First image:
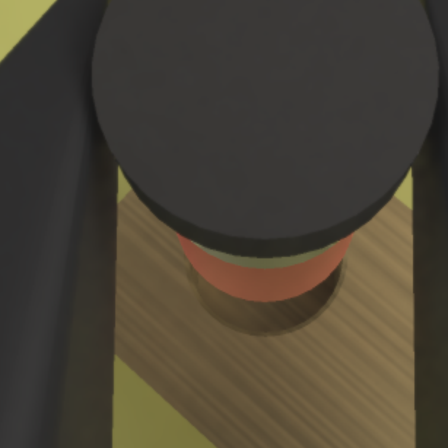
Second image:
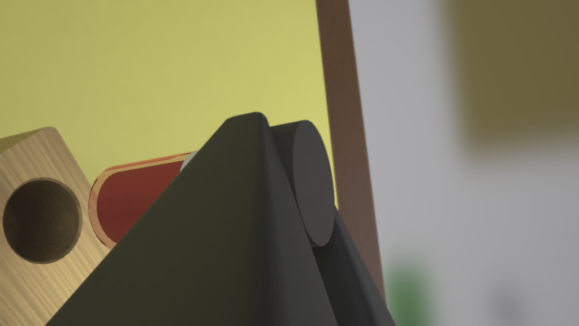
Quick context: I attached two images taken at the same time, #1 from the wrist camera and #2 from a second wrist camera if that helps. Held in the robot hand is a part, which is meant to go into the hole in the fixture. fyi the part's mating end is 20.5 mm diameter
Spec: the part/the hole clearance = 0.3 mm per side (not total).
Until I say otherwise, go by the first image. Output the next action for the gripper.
It's lined up and straight, so push it straight in.
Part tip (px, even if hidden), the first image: x=265, y=211
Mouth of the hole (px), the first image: x=266, y=251
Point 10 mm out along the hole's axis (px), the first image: x=266, y=238
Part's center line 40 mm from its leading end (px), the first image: x=266, y=104
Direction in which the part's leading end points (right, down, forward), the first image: [-0.03, 0.36, 0.93]
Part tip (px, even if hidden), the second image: x=120, y=208
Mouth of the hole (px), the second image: x=46, y=219
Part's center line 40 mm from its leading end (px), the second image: x=273, y=187
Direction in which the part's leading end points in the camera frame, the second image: [-0.92, 0.14, 0.35]
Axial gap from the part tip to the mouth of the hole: 24.8 mm
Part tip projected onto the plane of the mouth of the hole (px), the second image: x=46, y=218
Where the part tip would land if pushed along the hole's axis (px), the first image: x=265, y=249
